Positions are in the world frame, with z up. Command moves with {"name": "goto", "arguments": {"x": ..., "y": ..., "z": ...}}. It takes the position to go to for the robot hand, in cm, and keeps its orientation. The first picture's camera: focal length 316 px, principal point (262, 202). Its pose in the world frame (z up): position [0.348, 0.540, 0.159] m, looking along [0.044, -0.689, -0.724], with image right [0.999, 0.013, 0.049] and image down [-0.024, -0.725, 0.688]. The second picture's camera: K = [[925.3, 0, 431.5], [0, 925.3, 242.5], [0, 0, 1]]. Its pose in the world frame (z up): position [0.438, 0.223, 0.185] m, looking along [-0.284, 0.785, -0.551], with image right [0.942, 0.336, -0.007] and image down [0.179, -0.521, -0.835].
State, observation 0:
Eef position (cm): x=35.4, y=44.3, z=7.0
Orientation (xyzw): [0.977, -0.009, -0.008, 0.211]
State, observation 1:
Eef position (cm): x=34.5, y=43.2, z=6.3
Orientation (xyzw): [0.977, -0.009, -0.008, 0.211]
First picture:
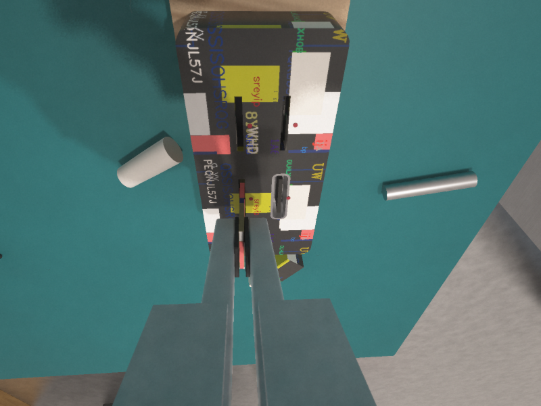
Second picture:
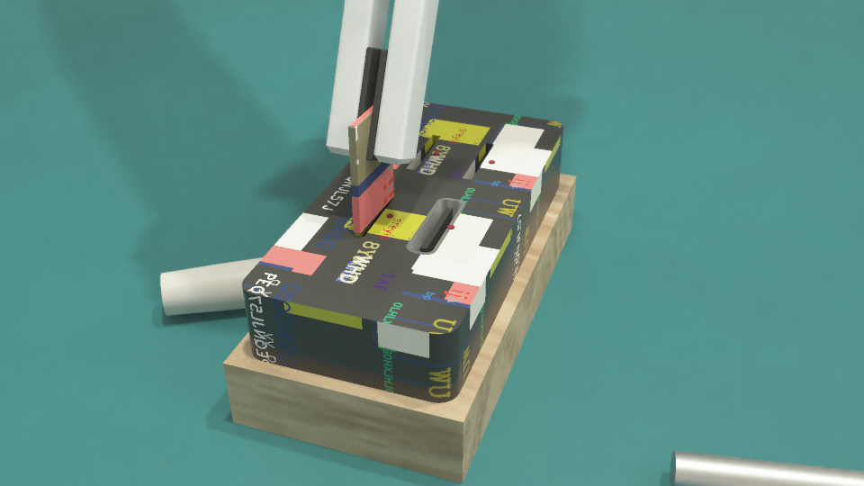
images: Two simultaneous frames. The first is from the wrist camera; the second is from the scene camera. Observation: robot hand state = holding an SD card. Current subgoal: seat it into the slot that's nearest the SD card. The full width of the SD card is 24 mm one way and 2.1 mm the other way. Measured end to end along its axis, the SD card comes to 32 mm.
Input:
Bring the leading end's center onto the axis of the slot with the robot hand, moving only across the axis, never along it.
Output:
{"name": "goto", "arguments": {"x": 34.5, "y": 43.3, "z": 6.3}}
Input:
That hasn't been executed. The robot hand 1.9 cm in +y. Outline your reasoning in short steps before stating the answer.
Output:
Now at x=34.5, y=43.2, z=6.3
Move by x=0.0, y=1.9, z=0.0
x: 34.5 + 0.0 = 34.5
y: 43.2 + 1.9 = 45.1
z: 6.3 + 0.0 = 6.3
=> {"name": "goto", "arguments": {"x": 34.5, "y": 45.1, "z": 6.3}}
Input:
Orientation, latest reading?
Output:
[0.977, -0.009, -0.008, 0.211]
